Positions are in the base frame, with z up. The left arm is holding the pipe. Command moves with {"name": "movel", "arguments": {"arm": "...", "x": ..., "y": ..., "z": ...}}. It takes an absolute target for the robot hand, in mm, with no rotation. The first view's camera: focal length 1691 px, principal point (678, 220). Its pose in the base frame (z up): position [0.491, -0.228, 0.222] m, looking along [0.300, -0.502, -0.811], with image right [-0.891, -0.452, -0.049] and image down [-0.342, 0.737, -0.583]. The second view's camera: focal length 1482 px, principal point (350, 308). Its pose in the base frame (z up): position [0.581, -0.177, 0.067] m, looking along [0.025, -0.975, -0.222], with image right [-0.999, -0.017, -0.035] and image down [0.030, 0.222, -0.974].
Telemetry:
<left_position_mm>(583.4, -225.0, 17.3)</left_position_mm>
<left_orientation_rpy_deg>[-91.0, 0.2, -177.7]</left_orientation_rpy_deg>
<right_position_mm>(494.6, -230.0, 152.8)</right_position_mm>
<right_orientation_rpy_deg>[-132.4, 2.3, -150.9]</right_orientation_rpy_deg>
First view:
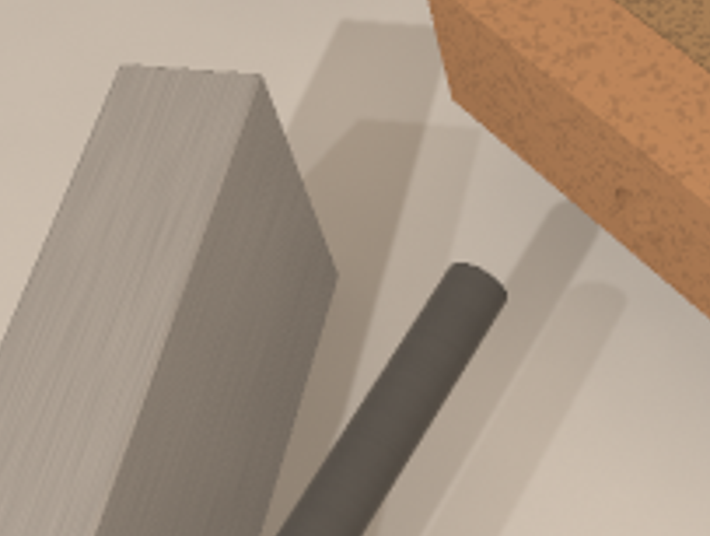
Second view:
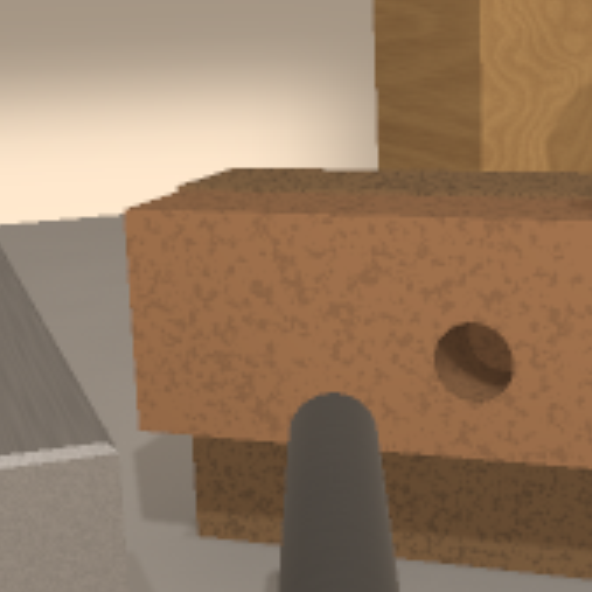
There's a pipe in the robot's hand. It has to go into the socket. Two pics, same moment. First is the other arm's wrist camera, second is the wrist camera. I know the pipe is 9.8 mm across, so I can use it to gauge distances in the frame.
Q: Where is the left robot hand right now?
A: (583.4, -225.0, 17.3)
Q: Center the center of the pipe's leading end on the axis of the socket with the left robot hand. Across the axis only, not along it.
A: {"name": "movel", "arguments": {"arm": "left", "x": 574.6, "y": -221.9, "z": 20.0}}
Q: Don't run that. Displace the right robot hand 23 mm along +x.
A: {"name": "movel", "arguments": {"arm": "right", "x": 517.6, "y": -230.0, "z": 152.8}}
